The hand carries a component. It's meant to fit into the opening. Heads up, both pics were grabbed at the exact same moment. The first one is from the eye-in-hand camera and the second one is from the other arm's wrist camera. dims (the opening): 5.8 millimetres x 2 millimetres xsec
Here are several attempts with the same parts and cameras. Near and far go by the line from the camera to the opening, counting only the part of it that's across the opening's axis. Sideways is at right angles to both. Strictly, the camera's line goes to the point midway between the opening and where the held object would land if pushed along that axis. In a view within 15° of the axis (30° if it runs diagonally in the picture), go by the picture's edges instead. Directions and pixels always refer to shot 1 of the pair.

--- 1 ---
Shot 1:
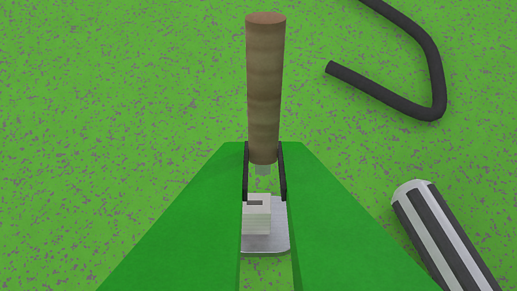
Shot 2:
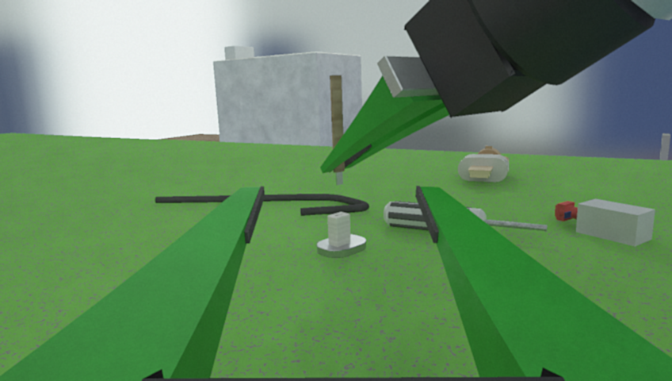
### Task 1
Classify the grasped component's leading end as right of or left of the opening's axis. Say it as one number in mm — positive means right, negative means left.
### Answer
2.8
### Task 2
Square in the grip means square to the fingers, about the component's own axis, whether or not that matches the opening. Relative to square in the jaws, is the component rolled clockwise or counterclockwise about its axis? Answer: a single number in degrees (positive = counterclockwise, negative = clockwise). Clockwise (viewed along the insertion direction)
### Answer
0.0
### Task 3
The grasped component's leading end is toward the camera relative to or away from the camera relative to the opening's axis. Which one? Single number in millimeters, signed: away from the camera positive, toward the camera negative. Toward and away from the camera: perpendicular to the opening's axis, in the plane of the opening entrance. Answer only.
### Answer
1.3
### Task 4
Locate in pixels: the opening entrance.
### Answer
(254, 202)
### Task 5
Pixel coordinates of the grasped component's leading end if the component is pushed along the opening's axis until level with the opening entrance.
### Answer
(262, 199)
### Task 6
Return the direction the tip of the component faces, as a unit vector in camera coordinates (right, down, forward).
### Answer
[0.00, 0.55, 0.83]
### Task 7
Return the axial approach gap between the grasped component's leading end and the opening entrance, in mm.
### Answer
18.9

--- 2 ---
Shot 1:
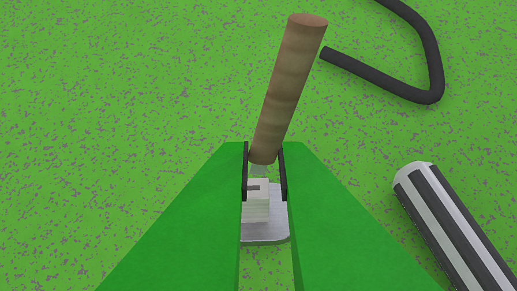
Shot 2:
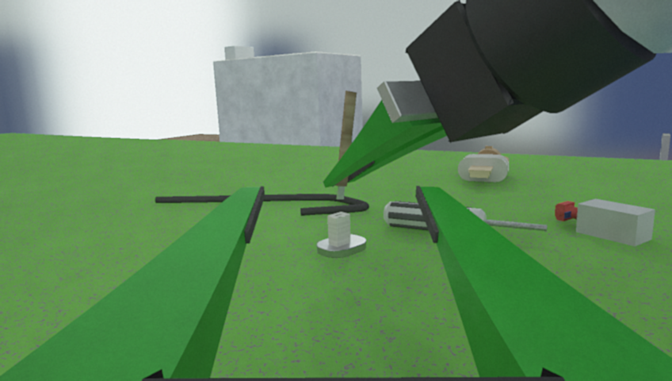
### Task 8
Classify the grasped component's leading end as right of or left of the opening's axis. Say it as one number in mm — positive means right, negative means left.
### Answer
1.7
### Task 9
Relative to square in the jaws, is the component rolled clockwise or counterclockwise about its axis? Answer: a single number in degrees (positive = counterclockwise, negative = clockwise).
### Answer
0.0
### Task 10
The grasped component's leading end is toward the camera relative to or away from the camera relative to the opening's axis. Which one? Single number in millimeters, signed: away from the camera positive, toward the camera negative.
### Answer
0.1
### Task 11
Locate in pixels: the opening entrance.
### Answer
(251, 187)
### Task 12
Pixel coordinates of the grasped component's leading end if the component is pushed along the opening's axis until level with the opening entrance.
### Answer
(256, 187)
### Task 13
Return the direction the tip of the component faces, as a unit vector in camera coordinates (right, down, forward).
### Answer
[-0.18, 0.55, 0.82]
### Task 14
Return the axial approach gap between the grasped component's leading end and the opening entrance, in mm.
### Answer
9.9

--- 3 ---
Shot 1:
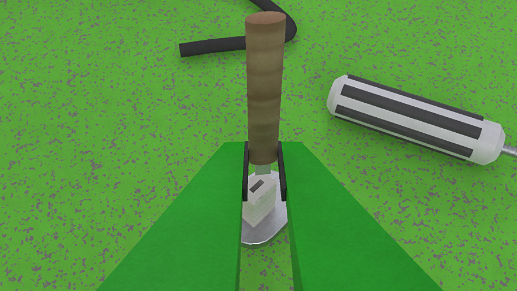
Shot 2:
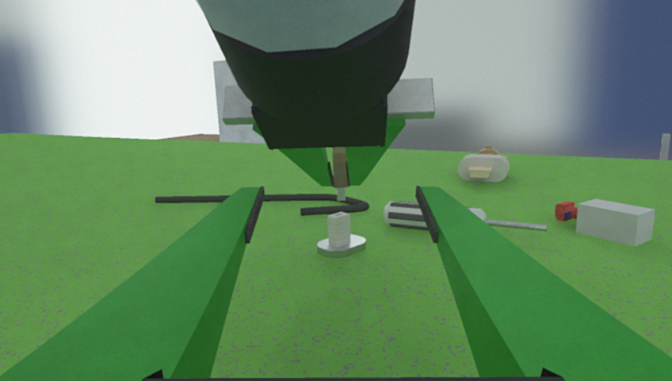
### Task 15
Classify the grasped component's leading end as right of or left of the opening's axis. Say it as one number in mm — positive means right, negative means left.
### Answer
2.0
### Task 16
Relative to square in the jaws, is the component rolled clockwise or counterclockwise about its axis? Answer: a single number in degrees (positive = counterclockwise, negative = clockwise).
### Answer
6.8
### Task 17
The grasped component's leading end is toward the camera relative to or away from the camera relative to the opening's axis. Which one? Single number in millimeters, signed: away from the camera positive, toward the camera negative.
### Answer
-0.3
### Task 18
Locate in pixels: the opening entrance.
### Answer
(256, 185)
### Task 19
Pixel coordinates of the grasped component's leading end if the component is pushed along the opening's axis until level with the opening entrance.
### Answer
(262, 186)
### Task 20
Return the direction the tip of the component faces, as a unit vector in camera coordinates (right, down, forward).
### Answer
[0.00, 0.55, 0.83]
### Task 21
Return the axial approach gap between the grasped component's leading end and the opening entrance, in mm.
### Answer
9.5

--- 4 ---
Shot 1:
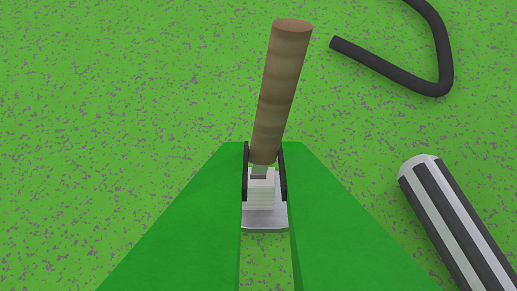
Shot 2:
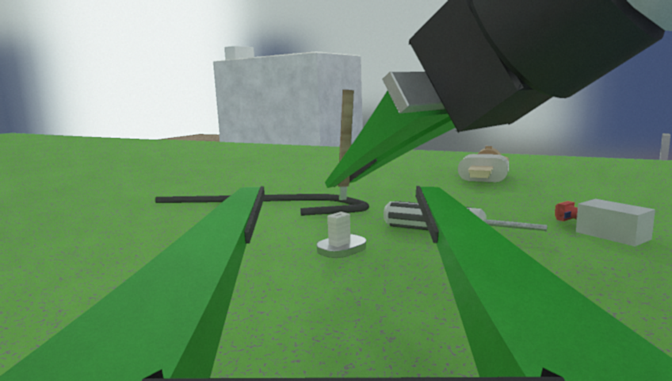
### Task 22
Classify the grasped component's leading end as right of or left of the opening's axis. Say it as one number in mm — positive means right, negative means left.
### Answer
0.2
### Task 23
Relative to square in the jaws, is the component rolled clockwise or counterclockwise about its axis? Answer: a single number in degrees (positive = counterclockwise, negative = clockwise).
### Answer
0.0
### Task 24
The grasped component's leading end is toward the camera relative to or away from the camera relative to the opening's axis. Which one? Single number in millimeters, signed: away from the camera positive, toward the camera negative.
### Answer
-4.1
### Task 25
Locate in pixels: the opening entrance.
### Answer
(258, 176)
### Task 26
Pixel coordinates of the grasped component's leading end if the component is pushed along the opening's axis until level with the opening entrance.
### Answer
(258, 186)
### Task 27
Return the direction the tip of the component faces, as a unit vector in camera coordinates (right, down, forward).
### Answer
[-0.11, 0.53, 0.84]
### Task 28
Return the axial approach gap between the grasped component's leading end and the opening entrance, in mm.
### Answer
10.5

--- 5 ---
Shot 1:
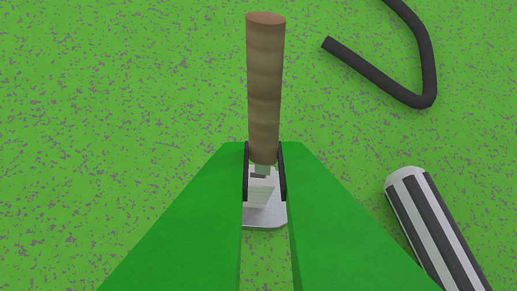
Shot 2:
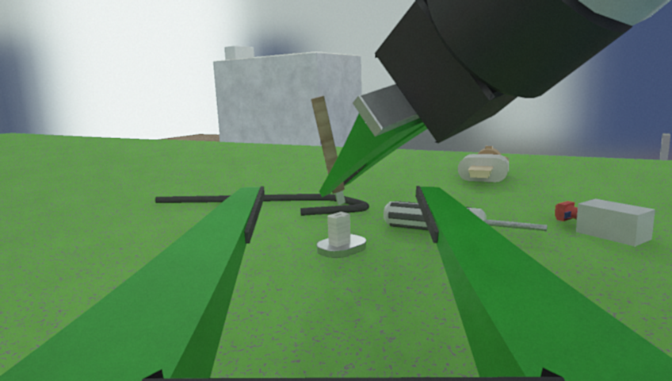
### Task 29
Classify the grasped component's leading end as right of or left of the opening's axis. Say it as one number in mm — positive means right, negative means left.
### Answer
1.1
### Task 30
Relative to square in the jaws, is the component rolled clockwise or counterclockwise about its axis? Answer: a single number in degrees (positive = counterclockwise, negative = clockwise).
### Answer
-10.9
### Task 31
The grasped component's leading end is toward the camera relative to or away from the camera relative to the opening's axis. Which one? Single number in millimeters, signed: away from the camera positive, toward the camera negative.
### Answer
-2.7
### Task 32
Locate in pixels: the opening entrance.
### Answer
(258, 175)
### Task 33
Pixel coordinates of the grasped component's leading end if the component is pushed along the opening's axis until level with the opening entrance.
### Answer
(258, 182)
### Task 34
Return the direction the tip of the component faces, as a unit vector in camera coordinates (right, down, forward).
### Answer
[0.00, 0.55, 0.83]
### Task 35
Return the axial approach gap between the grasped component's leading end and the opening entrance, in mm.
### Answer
7.7

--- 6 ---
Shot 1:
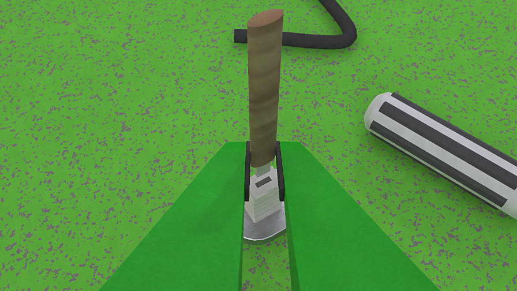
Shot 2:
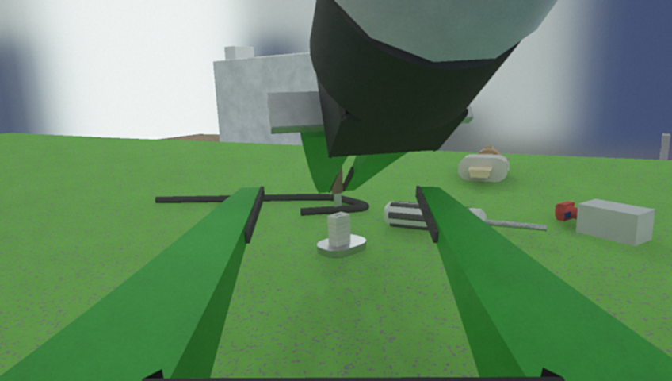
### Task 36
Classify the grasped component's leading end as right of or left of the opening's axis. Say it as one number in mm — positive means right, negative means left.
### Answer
-0.2
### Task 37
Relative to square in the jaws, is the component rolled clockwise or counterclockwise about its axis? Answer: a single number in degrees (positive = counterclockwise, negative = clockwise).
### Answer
30.9
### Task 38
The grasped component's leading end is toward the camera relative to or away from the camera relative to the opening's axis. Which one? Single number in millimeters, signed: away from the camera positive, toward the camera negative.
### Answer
0.1
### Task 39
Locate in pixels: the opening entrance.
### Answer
(263, 182)
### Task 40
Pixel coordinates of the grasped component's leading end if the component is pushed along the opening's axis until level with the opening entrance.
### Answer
(262, 181)
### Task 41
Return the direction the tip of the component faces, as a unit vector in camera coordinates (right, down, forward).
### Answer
[0.00, 0.55, 0.83]
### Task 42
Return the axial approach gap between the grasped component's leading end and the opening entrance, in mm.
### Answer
5.8
